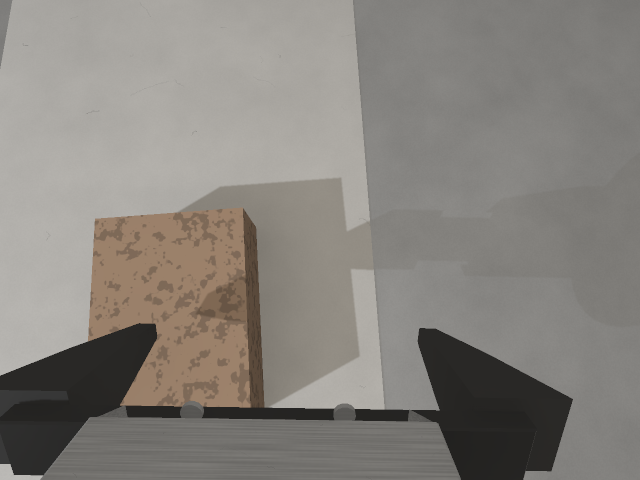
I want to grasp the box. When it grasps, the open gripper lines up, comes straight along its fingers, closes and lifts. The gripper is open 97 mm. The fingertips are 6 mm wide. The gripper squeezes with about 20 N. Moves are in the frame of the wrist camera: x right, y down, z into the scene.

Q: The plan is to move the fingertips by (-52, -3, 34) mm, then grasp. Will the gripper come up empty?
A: No.

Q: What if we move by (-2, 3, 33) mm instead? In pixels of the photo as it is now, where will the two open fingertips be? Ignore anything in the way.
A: (186, 318) and (394, 321)
